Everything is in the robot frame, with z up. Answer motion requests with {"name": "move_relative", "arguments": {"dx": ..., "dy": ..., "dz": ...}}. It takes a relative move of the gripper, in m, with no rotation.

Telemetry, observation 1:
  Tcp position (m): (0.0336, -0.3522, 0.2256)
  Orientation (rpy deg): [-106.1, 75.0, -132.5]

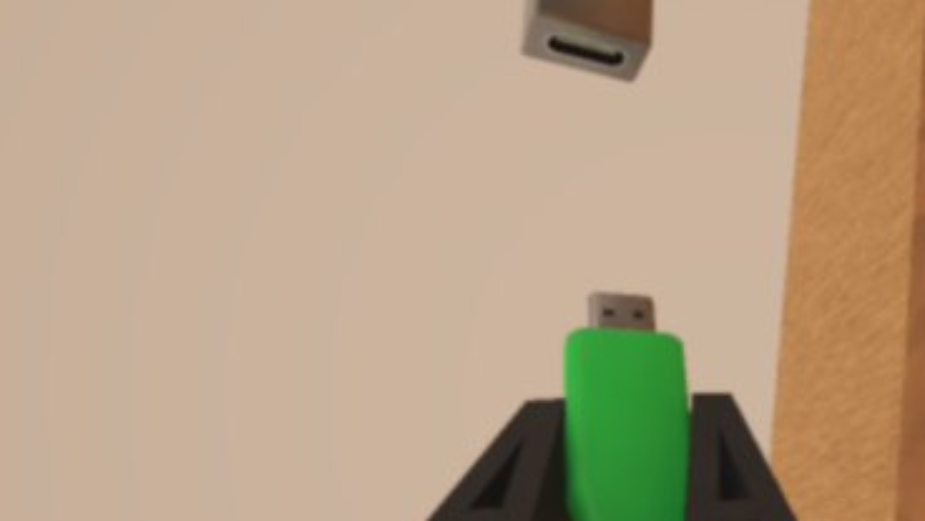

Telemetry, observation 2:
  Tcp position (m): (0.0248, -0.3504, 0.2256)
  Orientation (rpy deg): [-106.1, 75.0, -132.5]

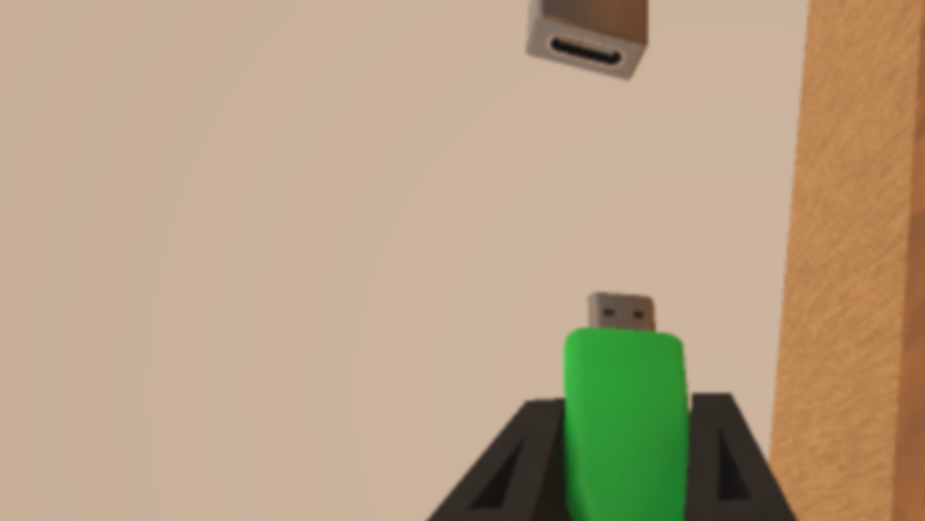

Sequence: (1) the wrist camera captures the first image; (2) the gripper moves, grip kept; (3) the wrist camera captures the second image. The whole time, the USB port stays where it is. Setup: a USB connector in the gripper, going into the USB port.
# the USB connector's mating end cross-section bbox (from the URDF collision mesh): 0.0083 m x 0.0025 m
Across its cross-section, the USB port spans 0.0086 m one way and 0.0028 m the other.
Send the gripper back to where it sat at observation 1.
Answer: {"name": "move_relative", "arguments": {"dx": 0.0088, "dy": -0.0018, "dz": 0.0000}}
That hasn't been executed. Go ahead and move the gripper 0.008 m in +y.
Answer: {"name": "move_relative", "arguments": {"dx": 0.0000, "dy": 0.0080, "dz": 0.0000}}
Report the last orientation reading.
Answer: [-106.1, 75.0, -132.5]
